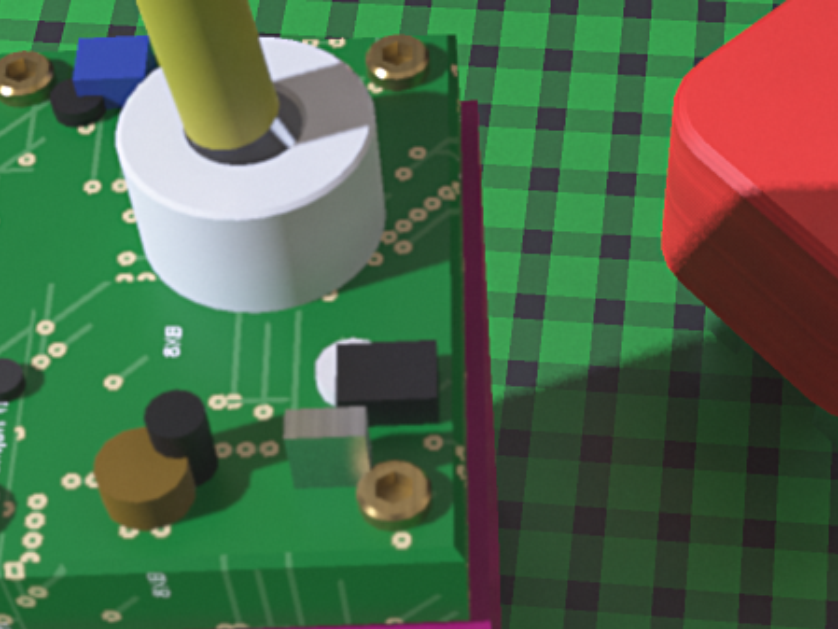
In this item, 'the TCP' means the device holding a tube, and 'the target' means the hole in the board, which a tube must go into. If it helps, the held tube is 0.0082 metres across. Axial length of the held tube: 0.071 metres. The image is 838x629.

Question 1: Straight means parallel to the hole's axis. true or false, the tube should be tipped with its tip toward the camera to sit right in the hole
true
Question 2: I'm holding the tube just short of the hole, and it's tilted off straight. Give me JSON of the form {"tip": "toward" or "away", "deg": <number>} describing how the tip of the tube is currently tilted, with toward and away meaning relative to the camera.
{"tip": "away", "deg": 3}
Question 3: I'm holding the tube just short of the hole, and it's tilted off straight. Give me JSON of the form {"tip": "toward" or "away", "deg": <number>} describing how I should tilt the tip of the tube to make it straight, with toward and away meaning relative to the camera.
{"tip": "toward", "deg": 3}
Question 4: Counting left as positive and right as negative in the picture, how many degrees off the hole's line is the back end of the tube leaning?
6°
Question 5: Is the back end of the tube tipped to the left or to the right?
left
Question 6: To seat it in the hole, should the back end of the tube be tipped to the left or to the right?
right
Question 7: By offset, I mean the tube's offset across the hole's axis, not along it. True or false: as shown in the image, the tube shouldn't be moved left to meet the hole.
True
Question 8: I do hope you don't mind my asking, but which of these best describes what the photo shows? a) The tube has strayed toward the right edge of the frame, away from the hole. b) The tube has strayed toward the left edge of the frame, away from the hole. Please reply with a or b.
b
